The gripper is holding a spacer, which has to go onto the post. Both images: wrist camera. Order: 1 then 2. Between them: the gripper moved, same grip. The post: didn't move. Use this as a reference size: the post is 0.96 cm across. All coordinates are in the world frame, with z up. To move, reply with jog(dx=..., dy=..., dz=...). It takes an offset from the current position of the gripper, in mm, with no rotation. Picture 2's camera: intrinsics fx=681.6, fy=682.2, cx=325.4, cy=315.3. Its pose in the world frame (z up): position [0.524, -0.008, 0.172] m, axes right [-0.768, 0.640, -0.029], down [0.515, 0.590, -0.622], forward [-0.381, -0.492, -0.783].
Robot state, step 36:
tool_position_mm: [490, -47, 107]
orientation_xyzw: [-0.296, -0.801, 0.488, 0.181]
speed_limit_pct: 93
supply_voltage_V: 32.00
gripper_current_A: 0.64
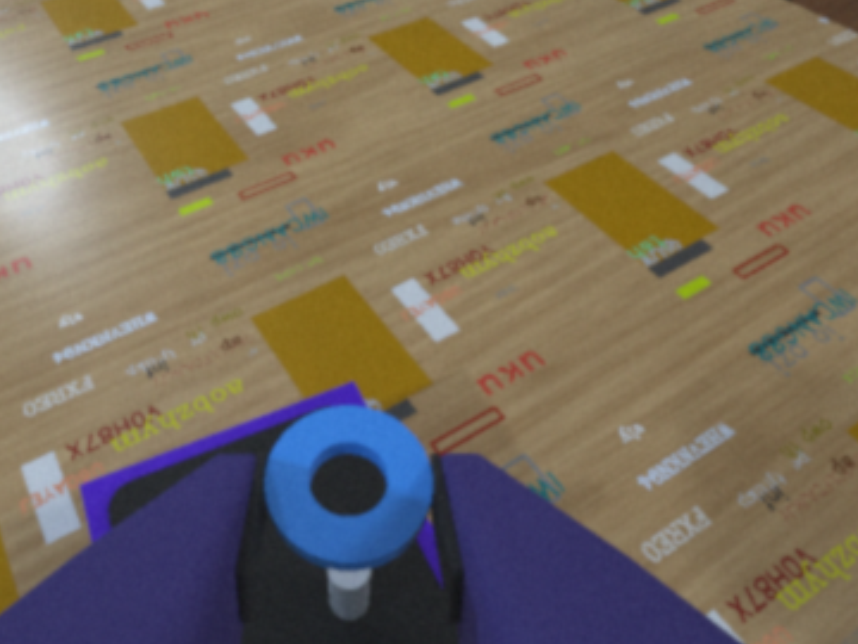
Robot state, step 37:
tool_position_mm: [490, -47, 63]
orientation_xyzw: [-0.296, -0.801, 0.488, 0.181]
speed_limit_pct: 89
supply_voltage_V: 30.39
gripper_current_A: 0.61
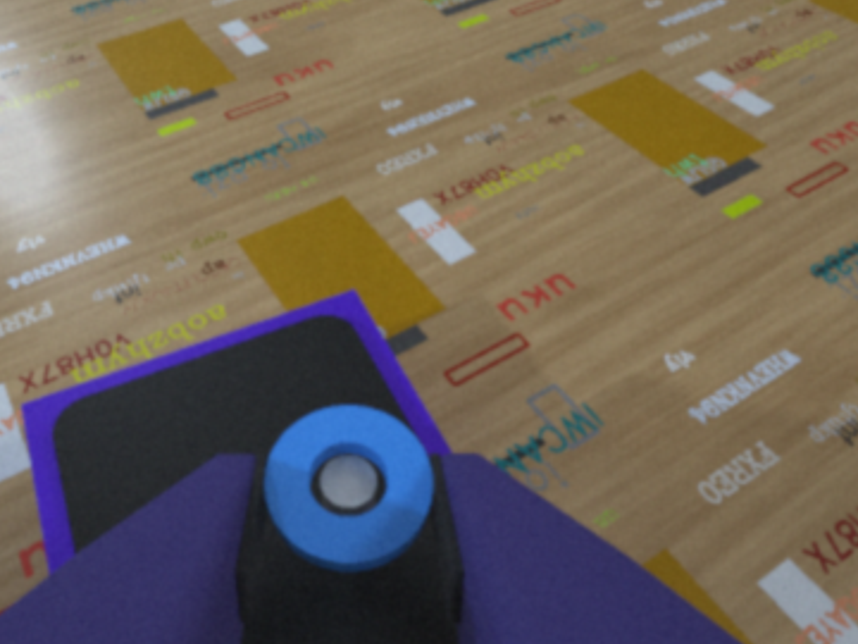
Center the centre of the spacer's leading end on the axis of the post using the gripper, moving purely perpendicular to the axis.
jog(dx=-1, dy=-1, dz=0)
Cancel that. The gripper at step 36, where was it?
[490, -47, 107]
